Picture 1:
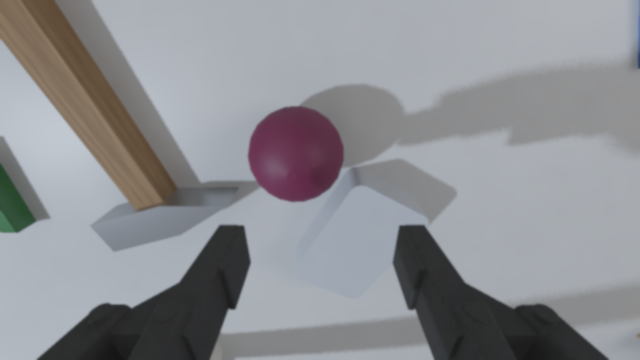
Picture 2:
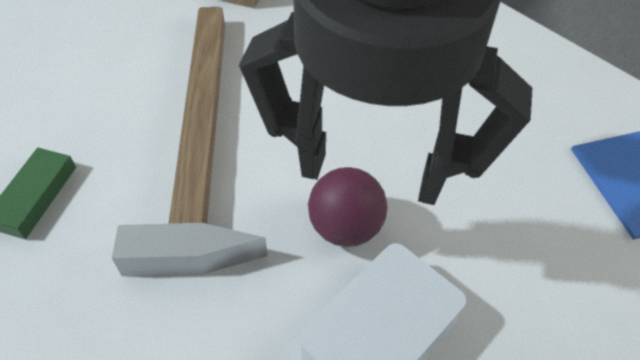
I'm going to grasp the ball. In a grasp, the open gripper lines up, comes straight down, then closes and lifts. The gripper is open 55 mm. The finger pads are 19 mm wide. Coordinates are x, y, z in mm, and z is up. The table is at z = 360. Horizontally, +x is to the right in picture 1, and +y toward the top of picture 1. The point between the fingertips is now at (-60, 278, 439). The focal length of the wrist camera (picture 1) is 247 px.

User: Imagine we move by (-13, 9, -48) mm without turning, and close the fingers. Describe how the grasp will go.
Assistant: It's held firmly, and lifts cleanly.

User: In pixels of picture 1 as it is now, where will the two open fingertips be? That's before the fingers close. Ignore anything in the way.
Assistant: (245, 167) and (349, 167)

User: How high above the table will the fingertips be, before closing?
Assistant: 31 mm

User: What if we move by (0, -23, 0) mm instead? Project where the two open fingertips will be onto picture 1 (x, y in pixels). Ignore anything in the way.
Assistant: (255, 286) and (387, 286)

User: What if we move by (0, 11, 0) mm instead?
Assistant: (244, 220) and (399, 220)
